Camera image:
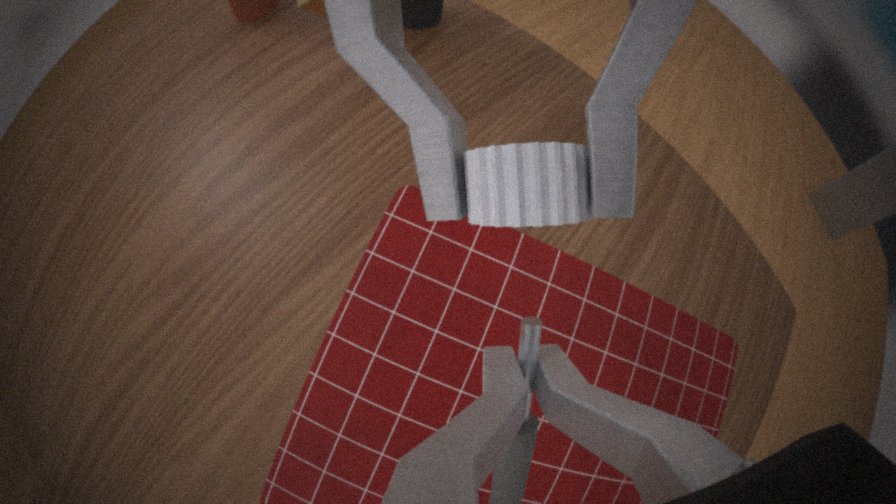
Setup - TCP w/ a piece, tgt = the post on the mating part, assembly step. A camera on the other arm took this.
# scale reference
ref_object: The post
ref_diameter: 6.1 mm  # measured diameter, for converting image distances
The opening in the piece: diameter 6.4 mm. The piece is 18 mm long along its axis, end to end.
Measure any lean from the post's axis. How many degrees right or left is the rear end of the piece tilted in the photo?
4.6° left.
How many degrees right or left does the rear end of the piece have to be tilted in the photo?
4.6° right.
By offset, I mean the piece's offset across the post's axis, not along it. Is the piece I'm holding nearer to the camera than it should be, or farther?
It's nearer than it should be.
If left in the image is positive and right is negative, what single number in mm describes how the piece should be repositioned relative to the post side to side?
-2.3 mm
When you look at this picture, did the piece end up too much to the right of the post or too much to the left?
left
